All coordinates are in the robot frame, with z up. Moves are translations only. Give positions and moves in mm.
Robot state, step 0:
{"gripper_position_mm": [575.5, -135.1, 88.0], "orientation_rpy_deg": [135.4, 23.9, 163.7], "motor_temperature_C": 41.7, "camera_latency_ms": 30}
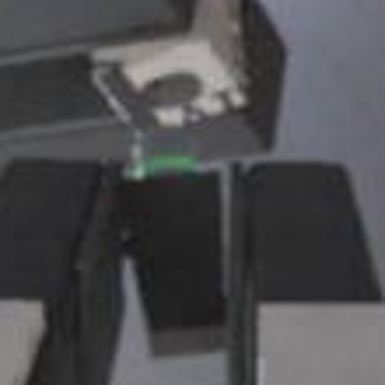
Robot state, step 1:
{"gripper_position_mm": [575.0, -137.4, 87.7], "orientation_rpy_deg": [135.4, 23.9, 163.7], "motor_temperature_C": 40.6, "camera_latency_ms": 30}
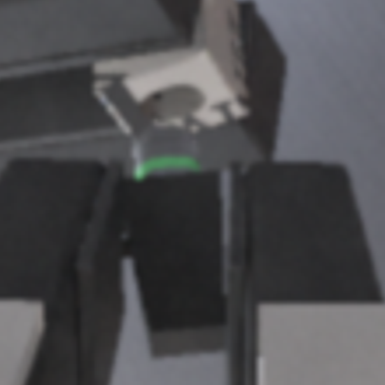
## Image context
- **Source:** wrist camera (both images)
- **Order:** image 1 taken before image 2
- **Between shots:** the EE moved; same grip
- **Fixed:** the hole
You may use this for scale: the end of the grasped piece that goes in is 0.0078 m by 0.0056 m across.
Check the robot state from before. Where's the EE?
[575.0, -137.4, 87.7]
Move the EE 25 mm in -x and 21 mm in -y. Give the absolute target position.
[550.0, -158.4, 87.7]
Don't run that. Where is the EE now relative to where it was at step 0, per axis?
[-0.5, -2.3, -0.3]
